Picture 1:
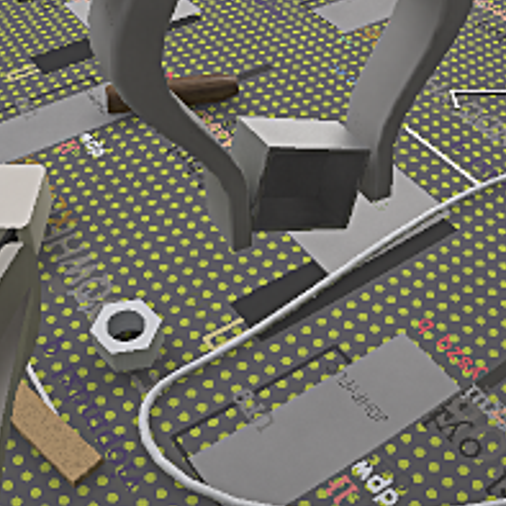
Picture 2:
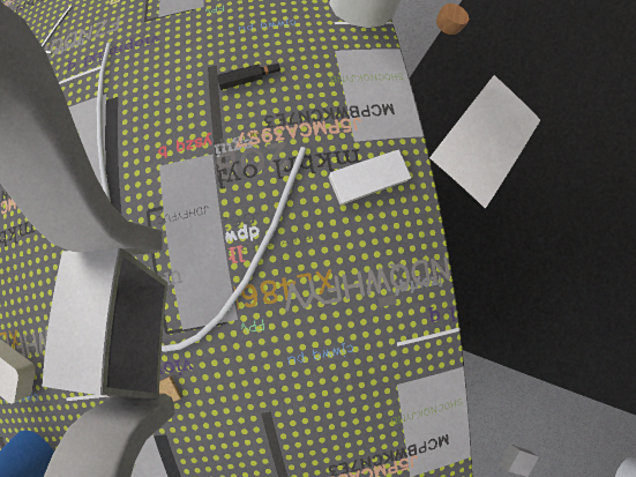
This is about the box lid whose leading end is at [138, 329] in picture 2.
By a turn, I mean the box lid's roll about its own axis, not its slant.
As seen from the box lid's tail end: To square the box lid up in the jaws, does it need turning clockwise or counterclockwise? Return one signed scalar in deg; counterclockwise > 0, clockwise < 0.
-19.4
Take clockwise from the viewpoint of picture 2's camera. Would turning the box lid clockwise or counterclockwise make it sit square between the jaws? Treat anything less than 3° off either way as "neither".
Counterclockwise
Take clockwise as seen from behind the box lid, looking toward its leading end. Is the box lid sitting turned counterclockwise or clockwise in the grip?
Counterclockwise
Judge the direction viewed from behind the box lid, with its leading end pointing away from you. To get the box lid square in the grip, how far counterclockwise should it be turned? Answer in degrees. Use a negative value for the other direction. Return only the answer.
-19.4
